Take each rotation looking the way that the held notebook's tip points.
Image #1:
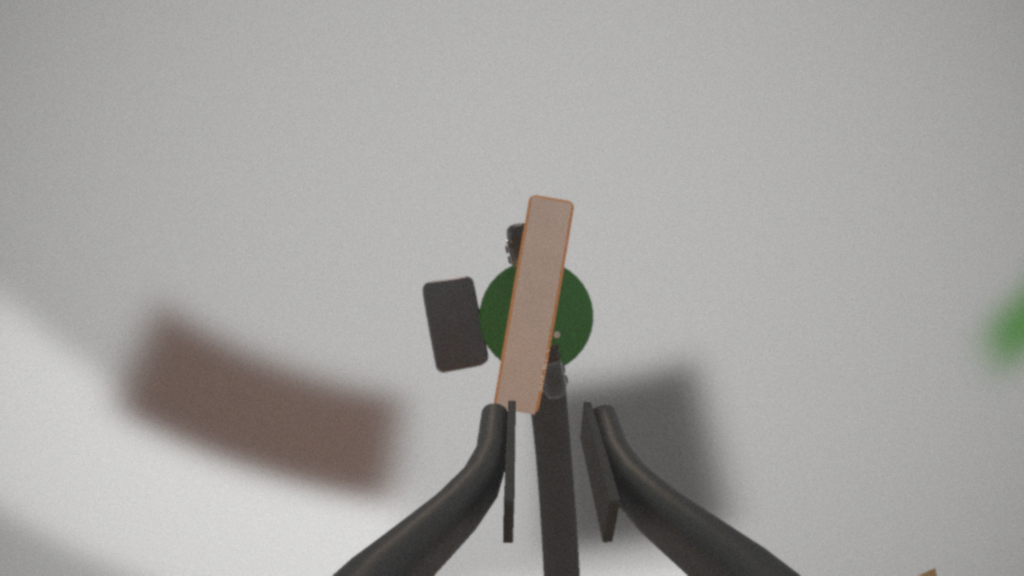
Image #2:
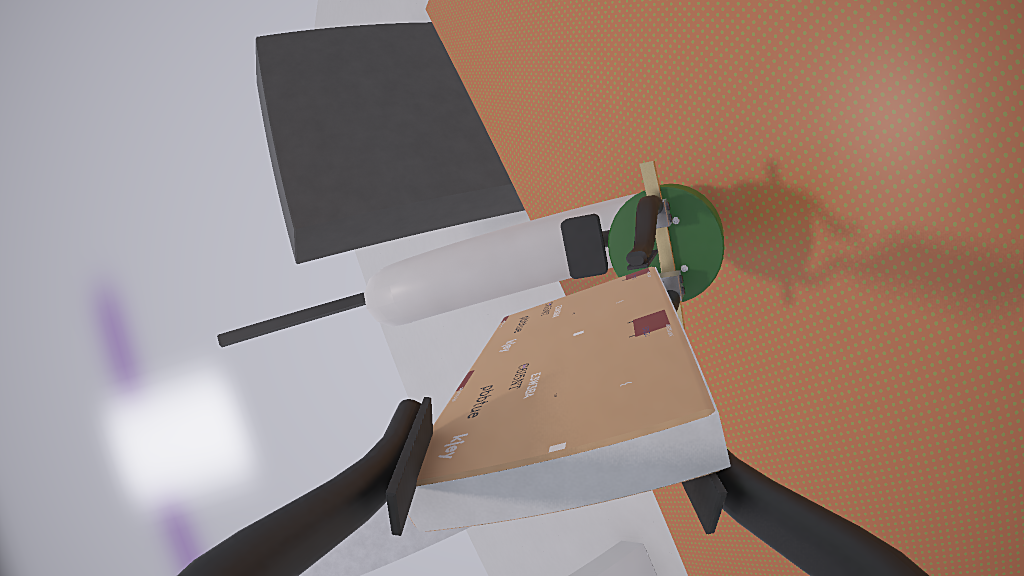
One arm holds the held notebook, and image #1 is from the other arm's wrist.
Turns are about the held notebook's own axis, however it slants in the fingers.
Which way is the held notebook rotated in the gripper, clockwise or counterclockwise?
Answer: Counterclockwise
